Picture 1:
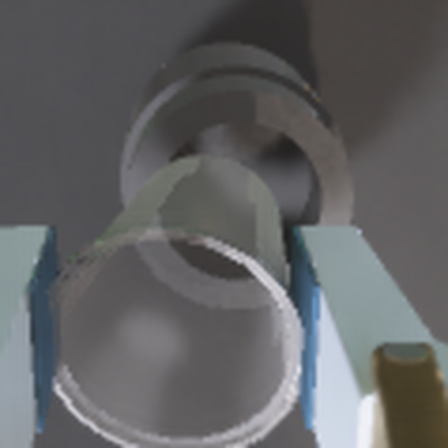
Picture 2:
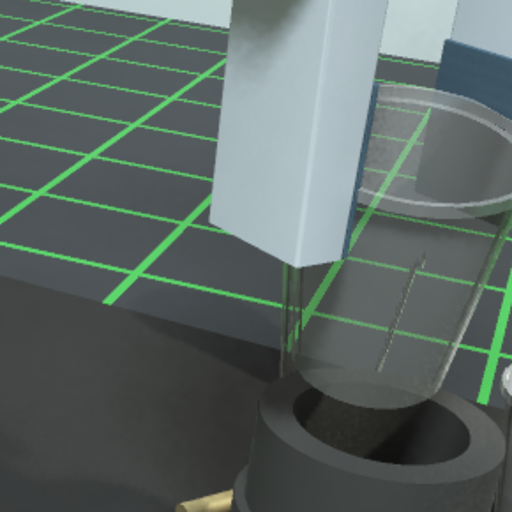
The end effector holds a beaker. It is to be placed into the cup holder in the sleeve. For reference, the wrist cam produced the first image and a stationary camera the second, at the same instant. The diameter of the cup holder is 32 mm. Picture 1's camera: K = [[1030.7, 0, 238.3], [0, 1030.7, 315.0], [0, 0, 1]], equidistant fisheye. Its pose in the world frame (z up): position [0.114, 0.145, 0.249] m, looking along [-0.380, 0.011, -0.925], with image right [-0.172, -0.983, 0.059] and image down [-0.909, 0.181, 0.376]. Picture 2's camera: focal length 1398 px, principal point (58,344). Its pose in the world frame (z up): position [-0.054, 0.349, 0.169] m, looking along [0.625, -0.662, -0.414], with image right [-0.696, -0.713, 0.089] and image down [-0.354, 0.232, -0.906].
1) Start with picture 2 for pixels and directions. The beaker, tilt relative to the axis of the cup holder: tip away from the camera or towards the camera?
Away
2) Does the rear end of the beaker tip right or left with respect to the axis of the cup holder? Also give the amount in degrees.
Right, 1°
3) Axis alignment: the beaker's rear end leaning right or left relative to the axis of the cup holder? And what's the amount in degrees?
Right, 1°
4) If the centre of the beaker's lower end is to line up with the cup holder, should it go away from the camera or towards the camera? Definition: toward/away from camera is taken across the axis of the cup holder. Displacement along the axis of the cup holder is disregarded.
Away
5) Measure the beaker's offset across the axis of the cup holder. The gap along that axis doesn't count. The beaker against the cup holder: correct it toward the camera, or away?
away
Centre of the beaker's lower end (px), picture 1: (207,222)
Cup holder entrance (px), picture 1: (240,202)
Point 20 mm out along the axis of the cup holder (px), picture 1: (247,234)
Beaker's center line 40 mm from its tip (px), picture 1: (173,340)
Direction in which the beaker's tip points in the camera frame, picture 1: [0.10, -0.51, 0.85]
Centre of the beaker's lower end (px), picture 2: (367,360)
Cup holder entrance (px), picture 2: (380,421)
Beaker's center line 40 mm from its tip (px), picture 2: (412,159)
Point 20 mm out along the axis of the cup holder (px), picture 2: (401,320)
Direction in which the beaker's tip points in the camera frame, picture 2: [-0.04, 0.80, 0.60]
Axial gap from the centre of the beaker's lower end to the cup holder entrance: 13.4 mm
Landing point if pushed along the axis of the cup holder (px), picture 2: (353,428)
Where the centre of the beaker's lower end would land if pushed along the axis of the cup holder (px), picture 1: (205,202)
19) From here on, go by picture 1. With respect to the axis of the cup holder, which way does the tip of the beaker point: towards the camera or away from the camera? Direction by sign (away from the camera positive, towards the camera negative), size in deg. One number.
-7
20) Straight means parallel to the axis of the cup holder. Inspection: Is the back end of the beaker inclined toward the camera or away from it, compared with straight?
The back end is inclined 7° away from the camera.
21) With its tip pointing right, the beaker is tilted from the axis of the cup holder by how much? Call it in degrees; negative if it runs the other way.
10
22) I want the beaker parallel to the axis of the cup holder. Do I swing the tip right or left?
Left
